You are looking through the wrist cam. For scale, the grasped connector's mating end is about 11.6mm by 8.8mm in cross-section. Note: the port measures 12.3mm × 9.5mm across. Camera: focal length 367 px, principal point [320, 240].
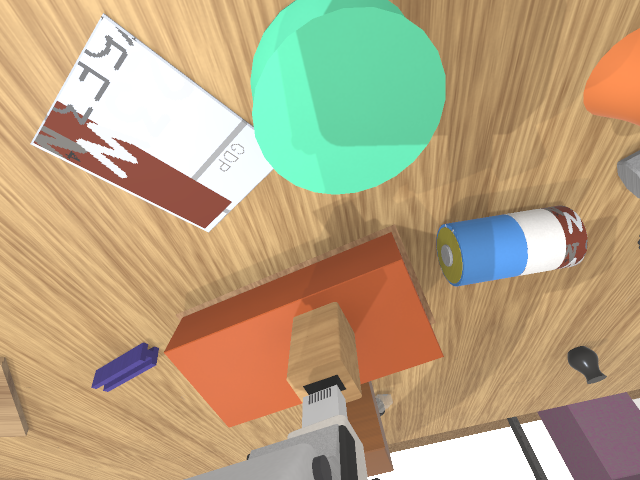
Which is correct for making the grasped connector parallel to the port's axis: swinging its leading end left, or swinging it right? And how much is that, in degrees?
Right, 1 degree

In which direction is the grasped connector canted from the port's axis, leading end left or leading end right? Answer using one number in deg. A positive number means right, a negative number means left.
-1

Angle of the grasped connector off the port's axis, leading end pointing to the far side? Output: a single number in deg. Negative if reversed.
+4

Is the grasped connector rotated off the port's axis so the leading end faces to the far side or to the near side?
Far side
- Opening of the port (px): [324, 387]
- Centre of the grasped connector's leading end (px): [324, 397]
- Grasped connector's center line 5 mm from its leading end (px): [324, 410]
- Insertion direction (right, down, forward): [0.00, -0.44, 0.90]
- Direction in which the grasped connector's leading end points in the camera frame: [-0.02, -0.37, 0.93]

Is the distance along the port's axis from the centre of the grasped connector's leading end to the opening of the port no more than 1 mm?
No
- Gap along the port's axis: 3.7 mm
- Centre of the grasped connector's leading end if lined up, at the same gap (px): [324, 397]
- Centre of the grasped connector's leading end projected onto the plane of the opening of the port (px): [324, 388]
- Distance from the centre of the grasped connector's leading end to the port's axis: 0.3 mm
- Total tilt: 5 degrees
